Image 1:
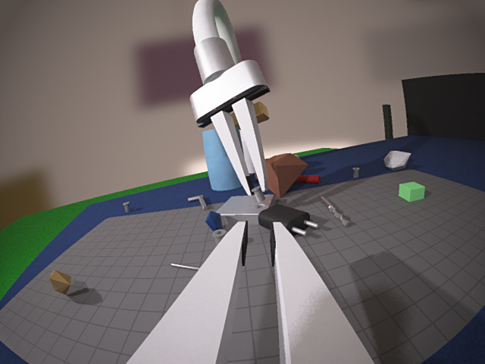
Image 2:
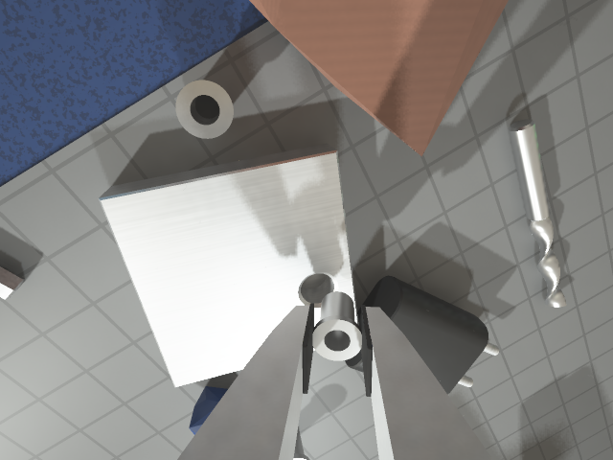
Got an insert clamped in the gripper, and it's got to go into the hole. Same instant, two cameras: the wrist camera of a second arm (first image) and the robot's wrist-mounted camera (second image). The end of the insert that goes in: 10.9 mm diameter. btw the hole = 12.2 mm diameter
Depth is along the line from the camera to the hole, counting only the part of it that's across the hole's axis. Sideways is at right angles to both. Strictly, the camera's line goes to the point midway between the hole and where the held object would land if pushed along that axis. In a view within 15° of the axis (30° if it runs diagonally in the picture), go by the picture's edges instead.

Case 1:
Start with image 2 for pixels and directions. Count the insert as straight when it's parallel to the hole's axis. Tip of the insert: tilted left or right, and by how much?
Right by 15°

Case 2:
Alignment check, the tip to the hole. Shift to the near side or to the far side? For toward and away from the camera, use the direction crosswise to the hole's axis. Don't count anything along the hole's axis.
near side
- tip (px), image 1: [261, 200]
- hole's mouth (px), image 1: [259, 206]
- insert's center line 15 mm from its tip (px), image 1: [257, 189]
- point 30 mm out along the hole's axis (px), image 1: [256, 184]
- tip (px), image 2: [337, 305]
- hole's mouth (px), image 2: [318, 290]
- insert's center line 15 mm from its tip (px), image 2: [337, 334]
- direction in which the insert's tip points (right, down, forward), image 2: [0.08, -0.38, 0.92]
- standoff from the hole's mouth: 8.7 mm
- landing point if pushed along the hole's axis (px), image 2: [330, 292]
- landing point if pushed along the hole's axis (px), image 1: [262, 206]

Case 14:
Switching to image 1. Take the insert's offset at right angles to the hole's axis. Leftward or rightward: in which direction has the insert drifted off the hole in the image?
Rightward

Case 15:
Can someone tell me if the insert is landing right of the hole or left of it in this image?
It's landing right of it.

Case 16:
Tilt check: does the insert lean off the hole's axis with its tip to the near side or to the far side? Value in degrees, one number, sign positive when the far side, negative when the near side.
-6

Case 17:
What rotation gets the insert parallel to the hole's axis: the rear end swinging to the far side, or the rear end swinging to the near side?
near side
